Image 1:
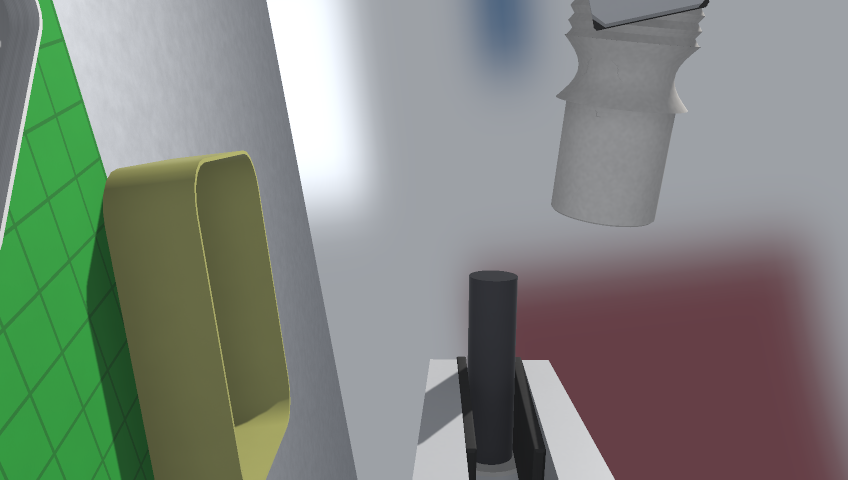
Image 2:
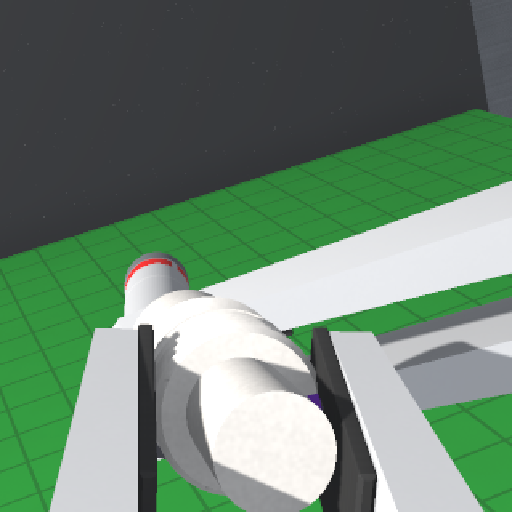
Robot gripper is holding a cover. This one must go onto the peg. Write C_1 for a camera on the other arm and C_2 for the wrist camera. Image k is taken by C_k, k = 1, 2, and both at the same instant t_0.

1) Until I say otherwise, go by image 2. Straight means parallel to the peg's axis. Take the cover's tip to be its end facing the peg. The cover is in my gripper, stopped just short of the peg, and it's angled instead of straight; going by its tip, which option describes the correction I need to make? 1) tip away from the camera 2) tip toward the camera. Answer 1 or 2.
2

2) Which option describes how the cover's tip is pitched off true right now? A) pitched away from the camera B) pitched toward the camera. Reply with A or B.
A

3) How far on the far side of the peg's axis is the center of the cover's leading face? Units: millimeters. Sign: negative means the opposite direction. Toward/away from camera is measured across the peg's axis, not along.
-19.1

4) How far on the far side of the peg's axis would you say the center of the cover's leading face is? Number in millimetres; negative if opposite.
-19.1

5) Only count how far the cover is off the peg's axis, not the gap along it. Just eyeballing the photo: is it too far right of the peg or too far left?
It's too far right.

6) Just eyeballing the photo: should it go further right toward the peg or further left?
It should go further left.

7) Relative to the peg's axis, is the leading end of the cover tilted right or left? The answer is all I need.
left

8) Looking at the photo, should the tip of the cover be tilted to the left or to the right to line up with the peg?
To the right.
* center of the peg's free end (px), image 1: (493, 275)
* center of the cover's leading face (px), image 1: (601, 212)
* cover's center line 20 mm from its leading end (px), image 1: (621, 99)
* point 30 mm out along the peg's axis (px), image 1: (497, 117)
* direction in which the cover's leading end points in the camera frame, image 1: [-0.09, 0.95, 0.31]
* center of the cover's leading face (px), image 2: (186, 346)
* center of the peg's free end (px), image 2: (168, 433)
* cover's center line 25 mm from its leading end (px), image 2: (216, 383)
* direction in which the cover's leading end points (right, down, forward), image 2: [-0.15, -0.01, 0.99]
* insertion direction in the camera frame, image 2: [-0.03, -0.12, 0.99]
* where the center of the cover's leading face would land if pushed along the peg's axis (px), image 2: (183, 322)
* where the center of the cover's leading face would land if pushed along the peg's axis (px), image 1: (598, 284)

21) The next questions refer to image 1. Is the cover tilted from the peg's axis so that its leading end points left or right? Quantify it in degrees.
6 degrees left

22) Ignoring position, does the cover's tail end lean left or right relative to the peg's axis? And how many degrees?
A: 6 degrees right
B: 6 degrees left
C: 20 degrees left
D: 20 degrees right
A

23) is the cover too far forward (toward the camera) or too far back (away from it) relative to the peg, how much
too far forward, 3.3 mm

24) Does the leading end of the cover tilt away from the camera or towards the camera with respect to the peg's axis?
away

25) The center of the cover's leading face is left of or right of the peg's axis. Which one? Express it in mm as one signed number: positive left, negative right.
-19.4

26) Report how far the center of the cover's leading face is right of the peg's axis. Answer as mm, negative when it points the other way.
19.4
